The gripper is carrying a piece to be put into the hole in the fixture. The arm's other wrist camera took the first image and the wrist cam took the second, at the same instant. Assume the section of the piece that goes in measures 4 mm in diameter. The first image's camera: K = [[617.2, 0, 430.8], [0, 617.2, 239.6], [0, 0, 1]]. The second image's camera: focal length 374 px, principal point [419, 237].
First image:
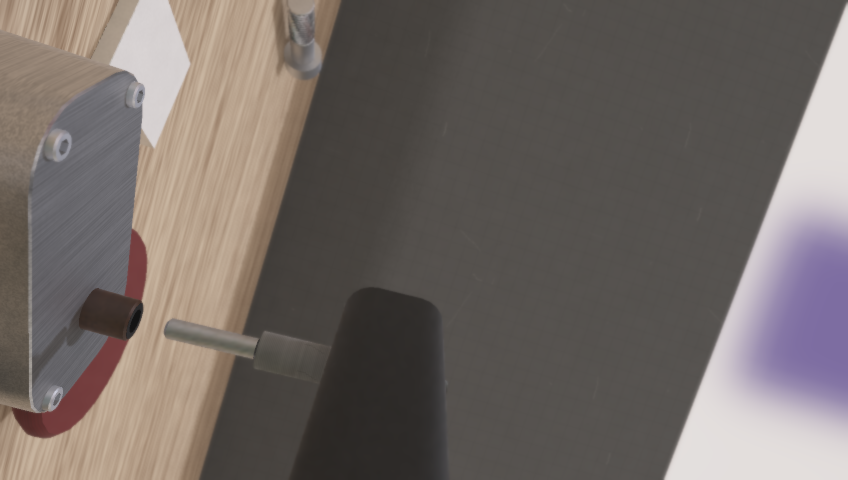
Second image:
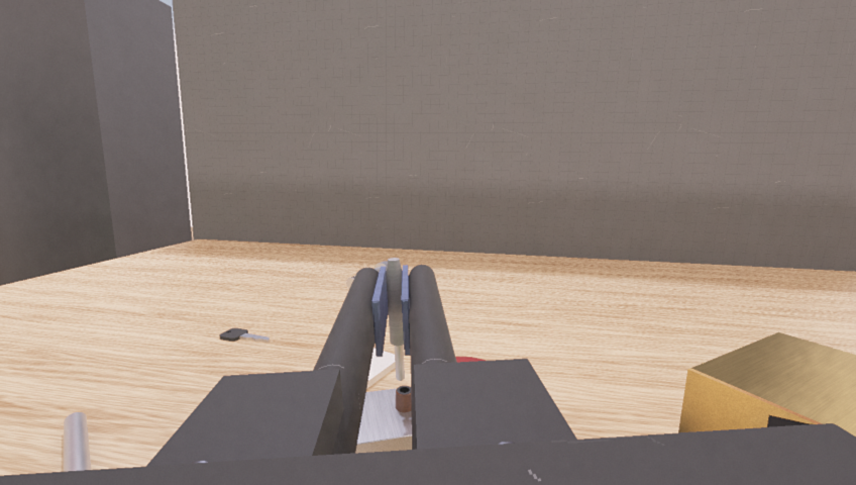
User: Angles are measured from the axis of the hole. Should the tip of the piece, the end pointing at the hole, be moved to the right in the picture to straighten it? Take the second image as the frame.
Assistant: No
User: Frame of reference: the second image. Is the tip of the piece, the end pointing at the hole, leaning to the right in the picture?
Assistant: Yes
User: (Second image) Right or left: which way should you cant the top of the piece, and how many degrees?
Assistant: Right, 3 degrees
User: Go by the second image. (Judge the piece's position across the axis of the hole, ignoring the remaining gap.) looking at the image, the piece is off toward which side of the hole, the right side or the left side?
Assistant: the left side
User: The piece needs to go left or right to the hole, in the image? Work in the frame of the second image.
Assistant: Right
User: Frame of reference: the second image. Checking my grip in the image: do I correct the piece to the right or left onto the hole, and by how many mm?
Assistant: Right, 1.8 mm
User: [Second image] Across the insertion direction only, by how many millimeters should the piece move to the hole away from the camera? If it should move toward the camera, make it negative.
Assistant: +2.2 mm
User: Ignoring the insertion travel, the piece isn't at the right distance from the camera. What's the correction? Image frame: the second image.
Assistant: Move it farther from the camera.
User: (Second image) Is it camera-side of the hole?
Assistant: Yes.
